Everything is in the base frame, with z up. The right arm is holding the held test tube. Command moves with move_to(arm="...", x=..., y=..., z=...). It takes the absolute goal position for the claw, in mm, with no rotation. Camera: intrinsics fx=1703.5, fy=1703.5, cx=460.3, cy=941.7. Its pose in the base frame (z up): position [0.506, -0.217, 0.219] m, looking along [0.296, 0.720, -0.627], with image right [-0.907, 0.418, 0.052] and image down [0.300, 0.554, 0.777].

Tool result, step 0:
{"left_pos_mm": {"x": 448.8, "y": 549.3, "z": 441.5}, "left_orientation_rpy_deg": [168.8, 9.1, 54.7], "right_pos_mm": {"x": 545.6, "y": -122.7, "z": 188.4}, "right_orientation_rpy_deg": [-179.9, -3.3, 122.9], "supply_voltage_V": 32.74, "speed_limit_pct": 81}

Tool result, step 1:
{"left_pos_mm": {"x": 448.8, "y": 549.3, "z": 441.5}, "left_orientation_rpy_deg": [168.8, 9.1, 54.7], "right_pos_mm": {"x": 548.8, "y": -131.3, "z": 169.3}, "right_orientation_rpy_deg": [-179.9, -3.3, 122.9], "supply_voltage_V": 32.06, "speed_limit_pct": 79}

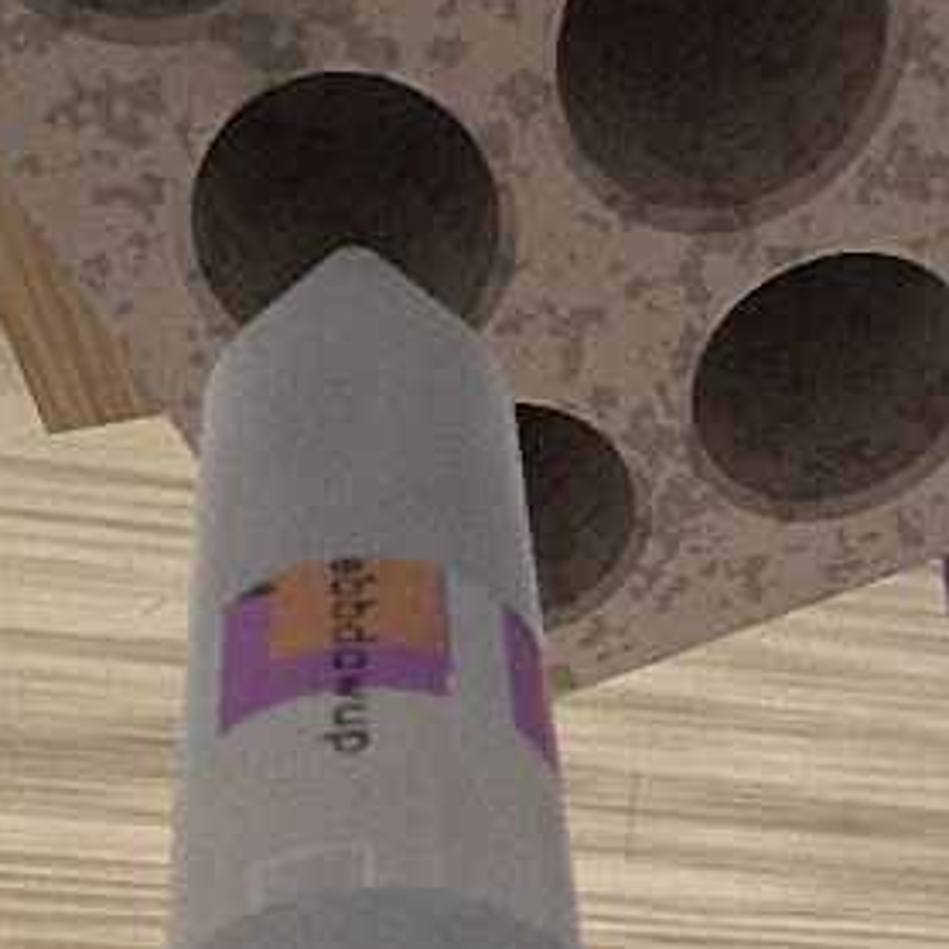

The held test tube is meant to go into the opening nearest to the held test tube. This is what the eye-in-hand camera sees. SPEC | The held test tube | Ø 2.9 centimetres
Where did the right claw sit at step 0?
{"x": 545.6, "y": -122.7, "z": 188.4}
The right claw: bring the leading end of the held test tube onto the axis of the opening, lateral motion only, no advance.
move_to(arm="right", x=549.5, y=-131.6, z=169.3)
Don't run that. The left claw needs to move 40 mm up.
move_to(arm="left", x=448.8, y=549.3, z=481.5)
